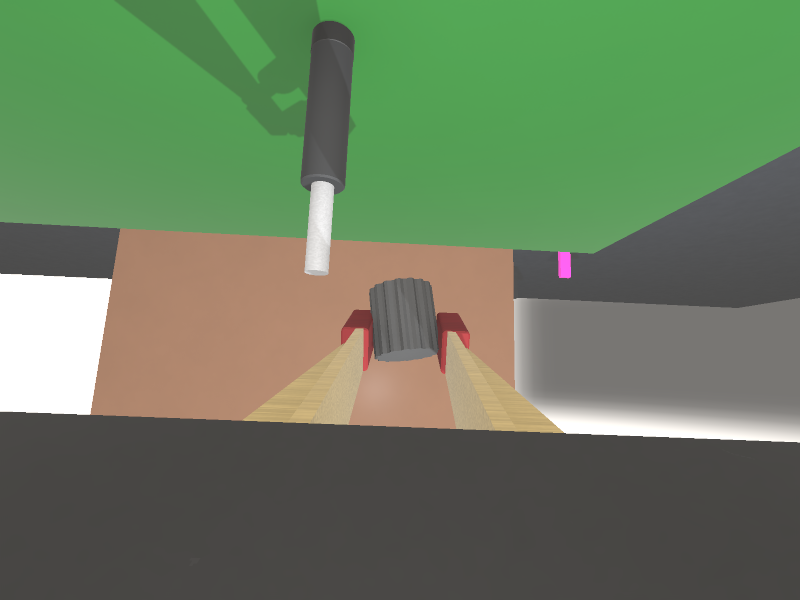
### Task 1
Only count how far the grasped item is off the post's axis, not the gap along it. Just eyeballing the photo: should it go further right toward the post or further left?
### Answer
It should go further left.

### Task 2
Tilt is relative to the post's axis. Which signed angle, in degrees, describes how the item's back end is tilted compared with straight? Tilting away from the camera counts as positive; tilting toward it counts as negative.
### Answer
-9°

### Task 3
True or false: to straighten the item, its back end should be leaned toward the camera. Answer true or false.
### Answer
false

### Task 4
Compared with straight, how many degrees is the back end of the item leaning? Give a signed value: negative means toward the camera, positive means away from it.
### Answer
-9°

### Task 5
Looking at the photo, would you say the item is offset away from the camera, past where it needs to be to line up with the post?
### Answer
Yes

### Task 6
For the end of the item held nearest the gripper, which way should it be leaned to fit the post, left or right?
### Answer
left

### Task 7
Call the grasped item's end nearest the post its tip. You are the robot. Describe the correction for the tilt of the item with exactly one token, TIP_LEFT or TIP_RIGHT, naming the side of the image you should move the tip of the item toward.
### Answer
TIP_RIGHT
